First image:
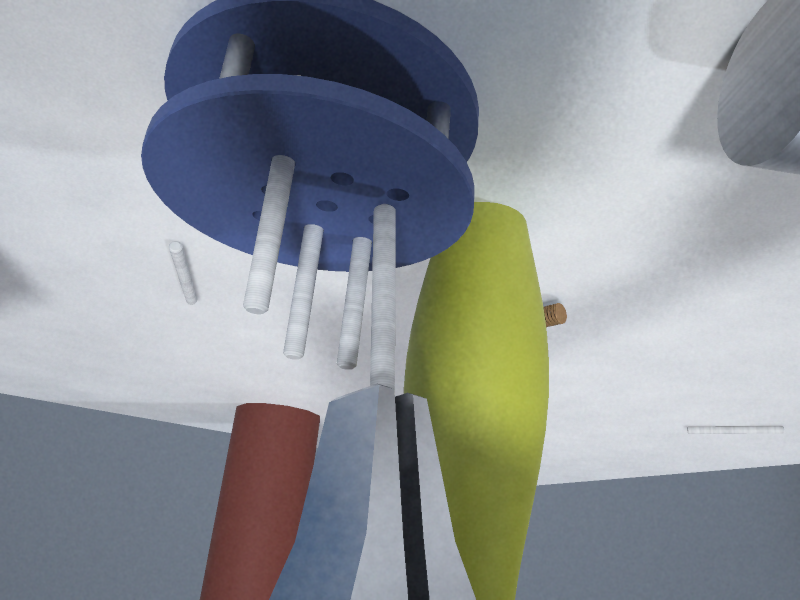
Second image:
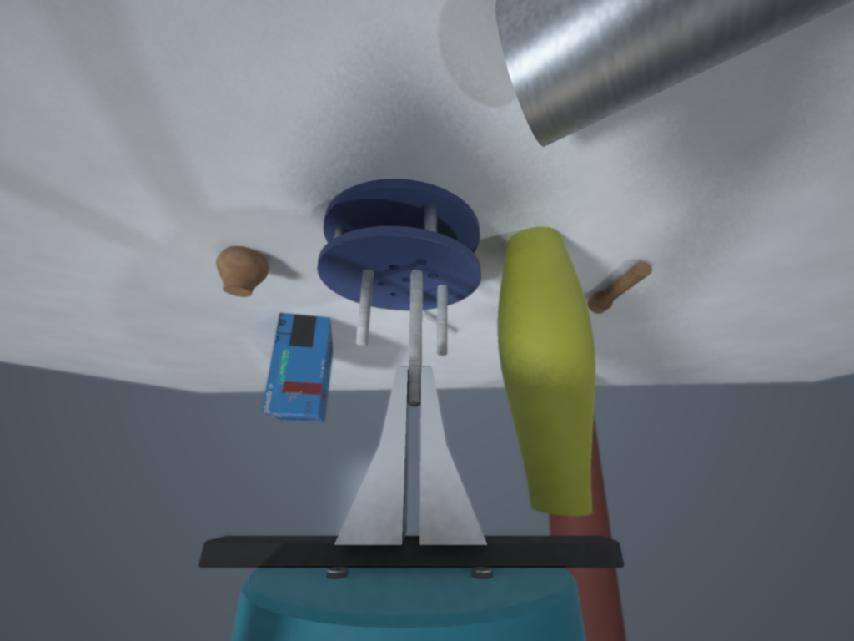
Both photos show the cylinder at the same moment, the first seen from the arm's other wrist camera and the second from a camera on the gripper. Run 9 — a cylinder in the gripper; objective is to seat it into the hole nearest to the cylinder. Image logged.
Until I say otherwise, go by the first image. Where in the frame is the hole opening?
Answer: (397, 194)

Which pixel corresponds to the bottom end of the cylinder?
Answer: (384, 208)

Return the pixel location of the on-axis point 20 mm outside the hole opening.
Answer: (388, 282)

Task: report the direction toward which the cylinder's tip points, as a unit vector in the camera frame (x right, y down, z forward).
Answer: [0.00, -0.90, 0.44]

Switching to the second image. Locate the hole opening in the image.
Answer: (421, 262)

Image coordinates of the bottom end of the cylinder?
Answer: (416, 271)

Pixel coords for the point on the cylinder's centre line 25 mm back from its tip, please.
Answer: (415, 329)

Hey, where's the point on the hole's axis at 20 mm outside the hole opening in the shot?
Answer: (419, 309)

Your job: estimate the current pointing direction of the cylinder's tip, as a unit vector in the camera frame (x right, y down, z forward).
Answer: [0.00, -0.90, 0.44]

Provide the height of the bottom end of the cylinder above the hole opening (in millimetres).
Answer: 3

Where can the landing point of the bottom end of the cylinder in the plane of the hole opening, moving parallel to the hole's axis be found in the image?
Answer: (416, 264)

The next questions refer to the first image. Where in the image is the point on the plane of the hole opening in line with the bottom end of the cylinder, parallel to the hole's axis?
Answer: (386, 193)

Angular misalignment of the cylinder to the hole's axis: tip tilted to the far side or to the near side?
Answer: Far side

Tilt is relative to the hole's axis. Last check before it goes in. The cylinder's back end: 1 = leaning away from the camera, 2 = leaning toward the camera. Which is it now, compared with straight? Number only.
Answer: 2

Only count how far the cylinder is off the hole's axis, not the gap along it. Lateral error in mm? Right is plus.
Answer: -2 mm

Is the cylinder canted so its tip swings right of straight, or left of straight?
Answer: Left

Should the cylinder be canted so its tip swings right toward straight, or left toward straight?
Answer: Right

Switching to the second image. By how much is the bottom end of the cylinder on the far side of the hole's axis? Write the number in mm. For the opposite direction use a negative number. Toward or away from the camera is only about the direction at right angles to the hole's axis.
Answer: 2
